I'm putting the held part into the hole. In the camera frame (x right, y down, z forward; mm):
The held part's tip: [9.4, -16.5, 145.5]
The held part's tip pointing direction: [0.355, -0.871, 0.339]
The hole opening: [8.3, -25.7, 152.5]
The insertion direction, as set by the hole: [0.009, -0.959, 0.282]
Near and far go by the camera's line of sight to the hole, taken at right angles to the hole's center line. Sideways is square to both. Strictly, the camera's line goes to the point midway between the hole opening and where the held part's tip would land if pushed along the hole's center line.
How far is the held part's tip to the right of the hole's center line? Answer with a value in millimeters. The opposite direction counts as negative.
1.5
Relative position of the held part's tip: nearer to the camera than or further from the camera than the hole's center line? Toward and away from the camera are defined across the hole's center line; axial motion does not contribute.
nearer
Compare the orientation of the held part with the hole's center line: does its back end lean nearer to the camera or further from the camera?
nearer
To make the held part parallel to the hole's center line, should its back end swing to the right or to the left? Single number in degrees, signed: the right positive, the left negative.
20
